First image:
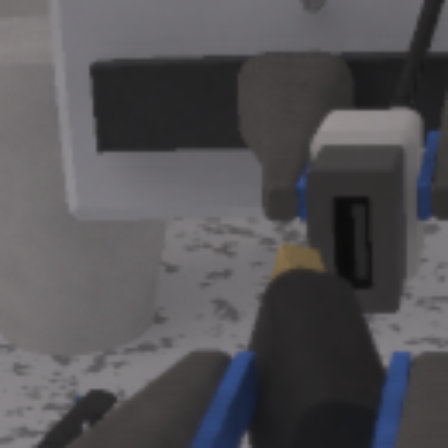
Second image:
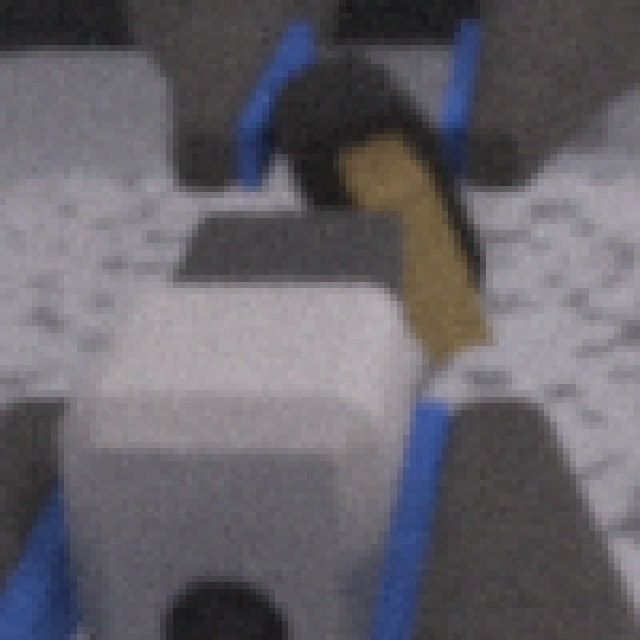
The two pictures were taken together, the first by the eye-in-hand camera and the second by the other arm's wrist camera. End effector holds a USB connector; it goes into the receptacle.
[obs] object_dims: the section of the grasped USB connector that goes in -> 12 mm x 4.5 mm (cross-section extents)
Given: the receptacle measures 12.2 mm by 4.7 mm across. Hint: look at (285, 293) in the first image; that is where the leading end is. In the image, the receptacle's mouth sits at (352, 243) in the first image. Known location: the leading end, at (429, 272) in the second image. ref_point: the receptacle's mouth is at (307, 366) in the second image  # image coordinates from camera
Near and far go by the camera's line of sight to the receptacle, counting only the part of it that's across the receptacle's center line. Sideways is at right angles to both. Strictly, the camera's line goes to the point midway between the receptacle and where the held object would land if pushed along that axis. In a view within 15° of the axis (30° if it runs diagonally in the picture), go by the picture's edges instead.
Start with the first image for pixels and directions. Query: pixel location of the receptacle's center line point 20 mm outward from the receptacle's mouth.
(331, 303)

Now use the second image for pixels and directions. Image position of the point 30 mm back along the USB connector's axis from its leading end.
(354, 159)

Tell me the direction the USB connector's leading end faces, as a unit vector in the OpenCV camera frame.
[0.27, 0.31, -0.91]

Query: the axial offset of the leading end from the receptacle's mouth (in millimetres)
15.9 mm

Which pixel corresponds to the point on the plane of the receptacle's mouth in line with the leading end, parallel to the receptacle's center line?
(409, 374)

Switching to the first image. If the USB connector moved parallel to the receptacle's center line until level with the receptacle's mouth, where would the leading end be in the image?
(307, 247)

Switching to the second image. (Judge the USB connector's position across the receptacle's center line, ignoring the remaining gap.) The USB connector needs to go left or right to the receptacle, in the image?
Left

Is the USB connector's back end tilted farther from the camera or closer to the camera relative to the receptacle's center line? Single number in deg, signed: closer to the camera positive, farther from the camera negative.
-8

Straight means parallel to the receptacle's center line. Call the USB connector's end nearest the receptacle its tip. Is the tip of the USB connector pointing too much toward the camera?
Yes

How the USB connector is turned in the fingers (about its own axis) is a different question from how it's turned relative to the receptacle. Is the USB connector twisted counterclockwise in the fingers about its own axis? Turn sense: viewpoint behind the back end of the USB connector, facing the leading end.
no

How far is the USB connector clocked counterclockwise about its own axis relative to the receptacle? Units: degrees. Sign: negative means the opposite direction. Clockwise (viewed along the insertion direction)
-20

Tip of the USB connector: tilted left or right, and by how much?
Right by 14°

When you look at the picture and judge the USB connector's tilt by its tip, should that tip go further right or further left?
The tip should go further left.
